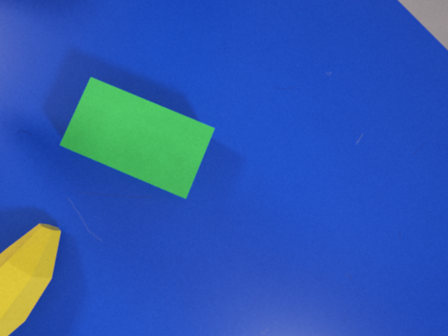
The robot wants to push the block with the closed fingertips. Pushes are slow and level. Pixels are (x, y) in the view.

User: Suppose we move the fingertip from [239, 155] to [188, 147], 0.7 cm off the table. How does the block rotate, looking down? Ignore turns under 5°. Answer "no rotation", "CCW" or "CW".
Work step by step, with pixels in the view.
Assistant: In the view, it goes mostly left.
The center of mass is at [138, 139].
The push's line passes through the center of mass.
Pushing left, through the center of mass, slides it with almost no turn.
Answer: no rotation
